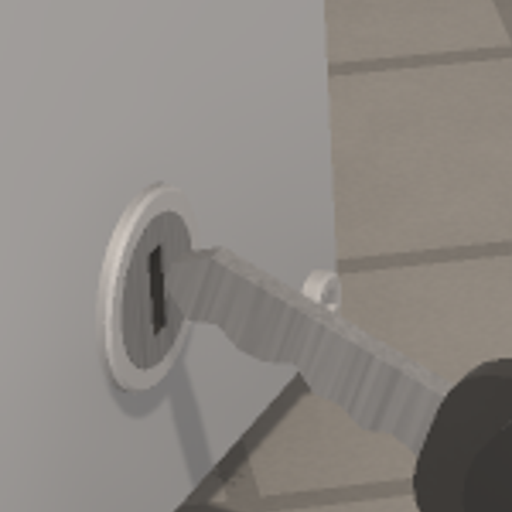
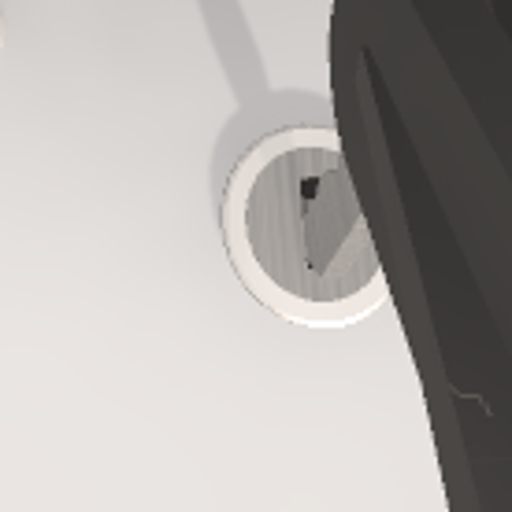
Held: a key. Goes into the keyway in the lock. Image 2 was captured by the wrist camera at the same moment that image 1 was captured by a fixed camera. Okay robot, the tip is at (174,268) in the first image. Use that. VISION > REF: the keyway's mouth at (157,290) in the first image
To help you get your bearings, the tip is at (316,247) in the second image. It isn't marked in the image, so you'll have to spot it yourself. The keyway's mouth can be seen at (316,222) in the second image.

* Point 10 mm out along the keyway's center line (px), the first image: (266,310)
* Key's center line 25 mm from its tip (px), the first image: (426,418)
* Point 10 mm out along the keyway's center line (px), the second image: (340,222)
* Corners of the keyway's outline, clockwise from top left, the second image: (299,177), (326,177), (334,268), (307,269)
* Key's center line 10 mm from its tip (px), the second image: (342,204)
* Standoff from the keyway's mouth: 1.5 mm
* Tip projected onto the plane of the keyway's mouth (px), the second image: (313,247)
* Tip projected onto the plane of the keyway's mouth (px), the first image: (158,265)
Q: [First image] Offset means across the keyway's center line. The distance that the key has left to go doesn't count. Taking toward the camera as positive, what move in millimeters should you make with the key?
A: -0.7 mm
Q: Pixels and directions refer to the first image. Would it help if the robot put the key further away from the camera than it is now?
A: Yes
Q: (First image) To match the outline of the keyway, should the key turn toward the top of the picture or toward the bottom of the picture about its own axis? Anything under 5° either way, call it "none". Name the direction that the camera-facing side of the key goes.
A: none
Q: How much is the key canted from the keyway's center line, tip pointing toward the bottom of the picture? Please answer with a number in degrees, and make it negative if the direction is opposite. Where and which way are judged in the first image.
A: -20.3
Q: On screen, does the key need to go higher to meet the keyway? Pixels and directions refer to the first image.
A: No
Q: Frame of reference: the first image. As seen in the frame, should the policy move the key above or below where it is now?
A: Below
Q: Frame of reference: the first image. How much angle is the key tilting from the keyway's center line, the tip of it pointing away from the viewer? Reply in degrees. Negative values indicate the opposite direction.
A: -7.9
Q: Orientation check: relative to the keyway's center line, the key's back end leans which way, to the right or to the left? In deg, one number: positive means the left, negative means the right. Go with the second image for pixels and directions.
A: -3.9
